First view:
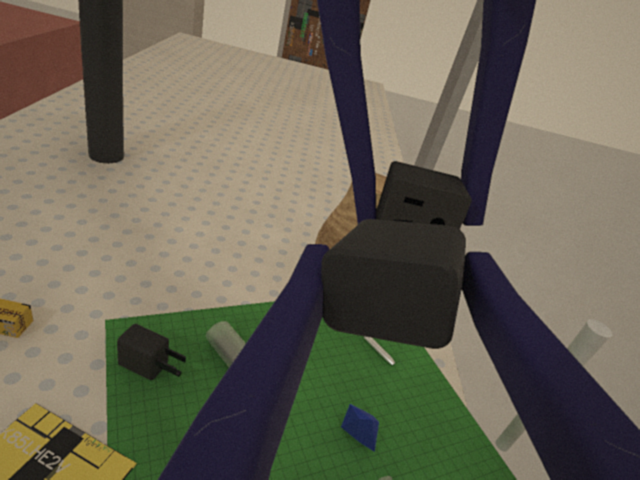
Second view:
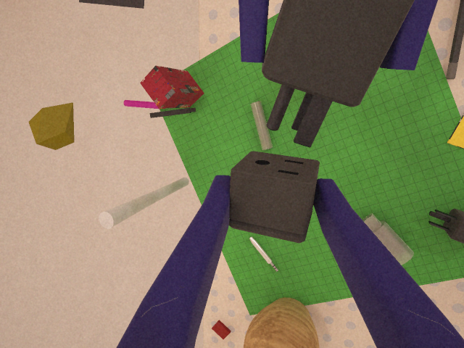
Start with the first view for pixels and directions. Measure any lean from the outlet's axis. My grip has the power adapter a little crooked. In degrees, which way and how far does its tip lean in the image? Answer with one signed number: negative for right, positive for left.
-11.9°

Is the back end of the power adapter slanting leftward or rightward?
It slants leftward.

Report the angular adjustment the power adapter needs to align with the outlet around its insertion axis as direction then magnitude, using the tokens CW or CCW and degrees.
CW 15.3

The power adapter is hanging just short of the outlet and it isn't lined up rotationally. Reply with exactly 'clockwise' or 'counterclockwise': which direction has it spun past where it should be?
counterclockwise

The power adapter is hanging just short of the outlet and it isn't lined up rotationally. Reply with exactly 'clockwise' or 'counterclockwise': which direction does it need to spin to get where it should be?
clockwise

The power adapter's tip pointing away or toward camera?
away

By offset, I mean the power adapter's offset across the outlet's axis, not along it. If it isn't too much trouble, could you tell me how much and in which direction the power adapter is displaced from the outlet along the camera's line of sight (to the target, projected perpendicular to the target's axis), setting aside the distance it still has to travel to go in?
1.7 mm away from the camera

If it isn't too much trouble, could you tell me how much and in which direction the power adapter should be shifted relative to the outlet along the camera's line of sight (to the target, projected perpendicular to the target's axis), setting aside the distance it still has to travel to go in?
1.7 mm toward the camera

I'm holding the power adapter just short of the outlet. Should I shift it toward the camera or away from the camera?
I should shift it toward the camera.

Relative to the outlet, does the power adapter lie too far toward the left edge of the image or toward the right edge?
It lies too far toward the left edge.
